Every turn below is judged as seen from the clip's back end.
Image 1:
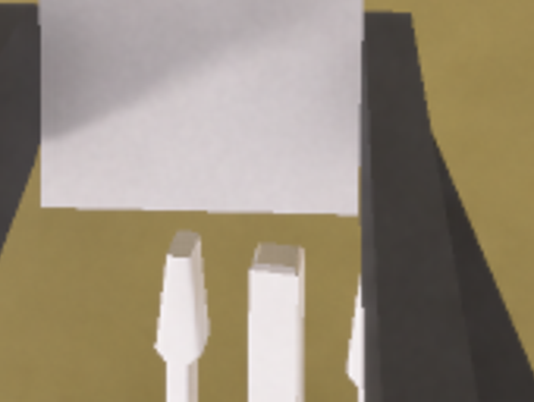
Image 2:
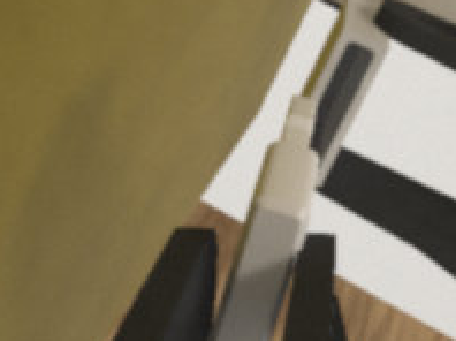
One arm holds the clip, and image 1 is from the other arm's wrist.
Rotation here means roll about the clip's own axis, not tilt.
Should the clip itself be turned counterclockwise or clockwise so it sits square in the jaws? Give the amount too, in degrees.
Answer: Counterclockwise, 15°
